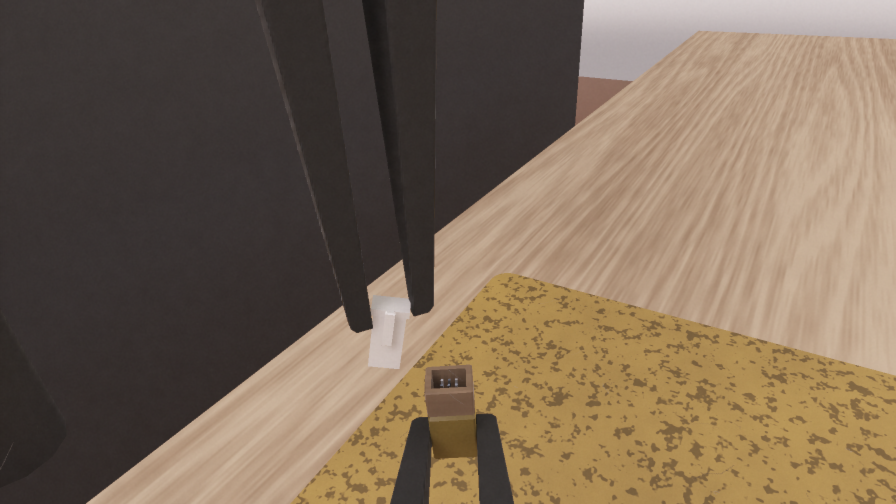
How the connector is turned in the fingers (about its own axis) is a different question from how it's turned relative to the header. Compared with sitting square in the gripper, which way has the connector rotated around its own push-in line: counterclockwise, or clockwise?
It has rotated clockwise, by 19.7 degrees.
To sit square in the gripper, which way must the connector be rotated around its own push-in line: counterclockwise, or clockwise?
It must be rotated counterclockwise, by 19.7 degrees.
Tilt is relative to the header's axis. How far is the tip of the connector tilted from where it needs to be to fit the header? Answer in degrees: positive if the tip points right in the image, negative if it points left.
-13.7°
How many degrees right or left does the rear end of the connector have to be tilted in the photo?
13.7° left.
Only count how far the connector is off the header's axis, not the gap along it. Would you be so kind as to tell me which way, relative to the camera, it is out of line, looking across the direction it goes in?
Away from the camera
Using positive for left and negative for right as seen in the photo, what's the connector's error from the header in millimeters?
+17.3 mm
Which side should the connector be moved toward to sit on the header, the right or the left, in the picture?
right
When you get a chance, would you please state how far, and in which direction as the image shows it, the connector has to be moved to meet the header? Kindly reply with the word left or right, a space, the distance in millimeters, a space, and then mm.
right 17.3 mm
